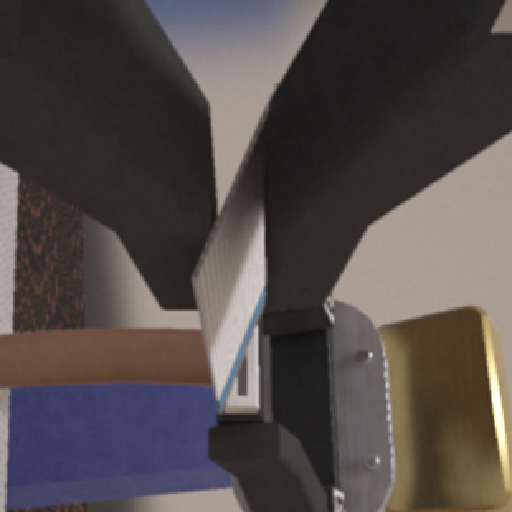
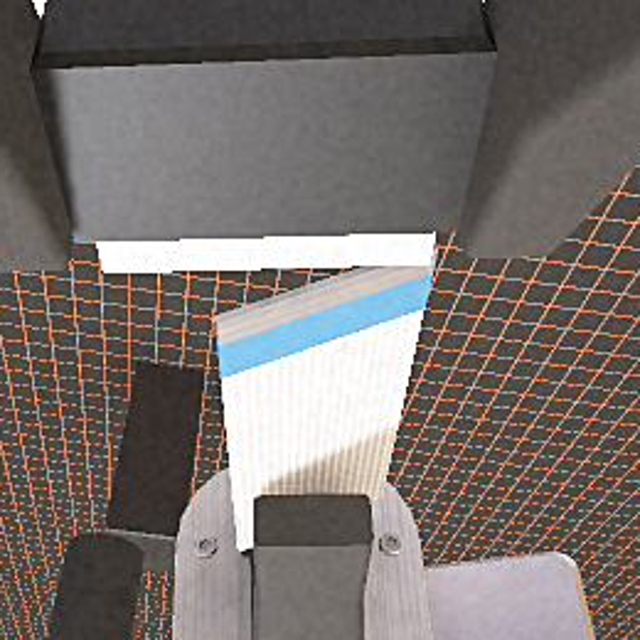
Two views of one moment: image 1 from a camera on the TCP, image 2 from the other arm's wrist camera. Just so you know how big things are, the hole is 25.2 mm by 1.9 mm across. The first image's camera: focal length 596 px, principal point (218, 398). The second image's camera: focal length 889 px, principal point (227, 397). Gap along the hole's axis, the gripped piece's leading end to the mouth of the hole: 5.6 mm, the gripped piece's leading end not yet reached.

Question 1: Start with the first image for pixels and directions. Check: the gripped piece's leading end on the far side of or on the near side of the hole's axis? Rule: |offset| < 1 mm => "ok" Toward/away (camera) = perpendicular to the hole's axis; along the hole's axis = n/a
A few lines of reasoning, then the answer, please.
The first image: leading end at (241, 357), hole at (241, 337)
The second image: leading end at (328, 281), hole at (264, 245)
Let g be the gap along the axis, d the offset away from the first image's camera, and s the offset to the right in the first image
s ≈ 0.7 mm
In the first image it looks -3.9 mm out along the axis: 0.35 g + 0.94 d - 0.01 s = -3.9
In the second image it looks 3.8 mm out along the axis: 0.71 g + 0.1 d + 0.7 s = 3.8
Solving: g = 5.5 mm, d = -6.2 mm
Answer: Near side

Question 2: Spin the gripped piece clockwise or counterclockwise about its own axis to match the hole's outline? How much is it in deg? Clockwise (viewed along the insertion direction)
Counterclockwise, 21°

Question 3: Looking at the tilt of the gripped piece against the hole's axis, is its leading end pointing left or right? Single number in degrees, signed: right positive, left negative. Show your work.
Leading end at (241, 357)
50 mm back along its center line: (238, 220)
If it were straight, that would be at (261, 220)
The difference has a component of 22.6 px left
At about 8.62 px/mm, that's 22.6 / 8.62 = 2.6 mm
Its rear end leans asin(2.6 / 50) = 3° that way, so its leading end points right
Answer: 3

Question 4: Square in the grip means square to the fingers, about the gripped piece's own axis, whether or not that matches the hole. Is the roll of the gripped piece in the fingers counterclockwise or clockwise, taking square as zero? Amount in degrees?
Clockwise, 21°
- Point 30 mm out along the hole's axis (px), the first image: (249, 271)
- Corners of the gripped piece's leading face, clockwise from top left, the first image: (260, 303), (264, 305), (221, 413), (217, 412)
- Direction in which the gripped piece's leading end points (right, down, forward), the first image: [0.04, 0.25, 0.97]
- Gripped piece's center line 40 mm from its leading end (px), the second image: (314, 467)
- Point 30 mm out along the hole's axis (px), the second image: (268, 420)
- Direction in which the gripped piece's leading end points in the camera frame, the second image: [-0.05, -0.53, -0.84]
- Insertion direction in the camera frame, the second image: [-0.05, -0.58, -0.81]
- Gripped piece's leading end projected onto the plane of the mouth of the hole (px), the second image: (331, 241)
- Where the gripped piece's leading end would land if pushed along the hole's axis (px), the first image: (240, 366)

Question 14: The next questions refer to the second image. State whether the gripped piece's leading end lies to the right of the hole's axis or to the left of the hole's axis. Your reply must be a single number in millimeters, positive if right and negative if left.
6.3

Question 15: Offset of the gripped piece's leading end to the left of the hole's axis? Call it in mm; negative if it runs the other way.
-6.3
